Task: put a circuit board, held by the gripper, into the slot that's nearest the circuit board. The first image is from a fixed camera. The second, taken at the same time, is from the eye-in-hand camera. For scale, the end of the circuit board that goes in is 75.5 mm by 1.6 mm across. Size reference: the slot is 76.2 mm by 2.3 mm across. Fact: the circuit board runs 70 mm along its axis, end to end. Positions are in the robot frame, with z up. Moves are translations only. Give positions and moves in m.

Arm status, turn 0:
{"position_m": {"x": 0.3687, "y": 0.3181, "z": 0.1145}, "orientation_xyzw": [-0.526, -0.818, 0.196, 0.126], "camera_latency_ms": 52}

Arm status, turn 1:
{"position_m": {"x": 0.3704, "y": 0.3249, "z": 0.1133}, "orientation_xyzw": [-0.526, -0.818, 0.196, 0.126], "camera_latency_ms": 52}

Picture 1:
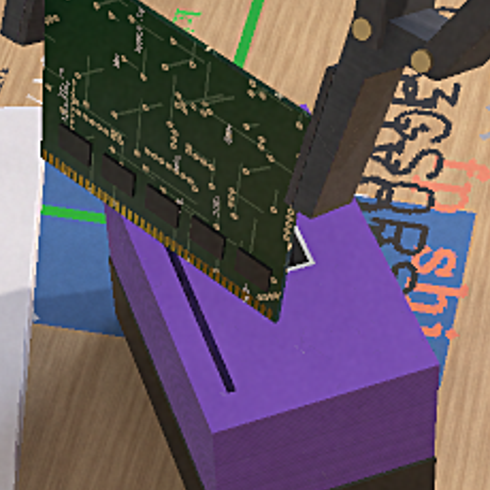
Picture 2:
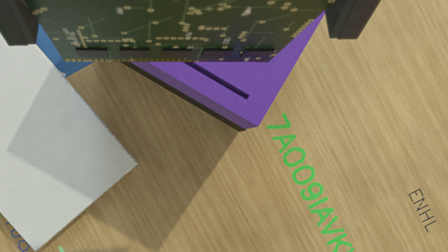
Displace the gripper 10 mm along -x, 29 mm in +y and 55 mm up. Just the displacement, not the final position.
{"x": -0.0100, "y": 0.0290, "z": 0.0550}
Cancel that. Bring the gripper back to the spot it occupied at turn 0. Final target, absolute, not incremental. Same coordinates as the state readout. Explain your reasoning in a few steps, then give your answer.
Now at {"x": 0.3704, "y": 0.3249, "z": 0.1133}
Move by {"x": -0.0017, "y": -0.0068, "z": 0.0012}
x: 0.3704 - 0.0017 = 0.3687
y: 0.3249 - 0.0068 = 0.3181
z: 0.1133 + 0.0012 = 0.1145
=> {"x": 0.3687, "y": 0.3181, "z": 0.1145}
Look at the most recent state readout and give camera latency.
52 ms
